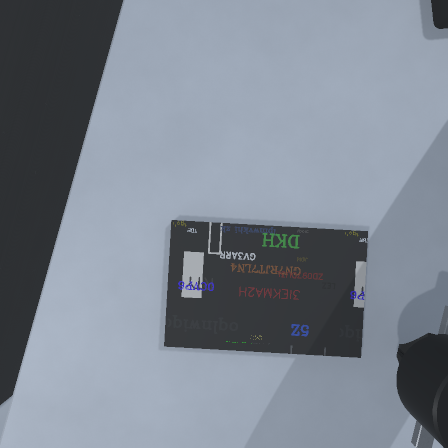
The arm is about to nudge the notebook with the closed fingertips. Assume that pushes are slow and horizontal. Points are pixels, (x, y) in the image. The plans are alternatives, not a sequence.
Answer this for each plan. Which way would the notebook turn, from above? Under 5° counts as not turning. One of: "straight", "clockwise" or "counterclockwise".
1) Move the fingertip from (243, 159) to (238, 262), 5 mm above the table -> counterclockwise
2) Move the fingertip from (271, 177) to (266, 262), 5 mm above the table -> straight
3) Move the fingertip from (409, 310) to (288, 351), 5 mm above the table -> clockwise
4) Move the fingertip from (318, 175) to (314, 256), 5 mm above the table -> clockwise
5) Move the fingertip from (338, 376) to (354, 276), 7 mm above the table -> counterclockwise
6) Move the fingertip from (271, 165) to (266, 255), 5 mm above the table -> straight
